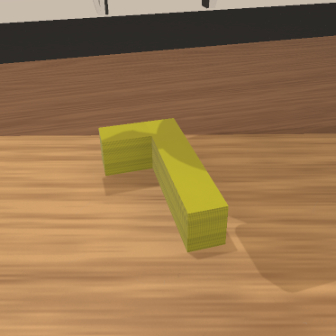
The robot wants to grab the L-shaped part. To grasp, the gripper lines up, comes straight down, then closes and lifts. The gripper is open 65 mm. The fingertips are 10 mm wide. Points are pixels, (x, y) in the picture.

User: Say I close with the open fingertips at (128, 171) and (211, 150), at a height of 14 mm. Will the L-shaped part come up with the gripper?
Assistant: Yes
